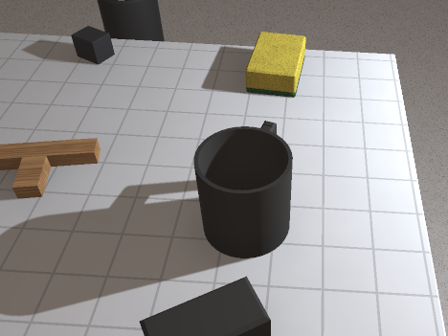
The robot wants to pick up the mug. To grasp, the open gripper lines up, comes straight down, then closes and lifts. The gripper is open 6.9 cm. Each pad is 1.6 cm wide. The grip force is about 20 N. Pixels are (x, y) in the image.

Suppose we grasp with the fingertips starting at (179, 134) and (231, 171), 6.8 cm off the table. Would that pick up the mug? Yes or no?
Yes
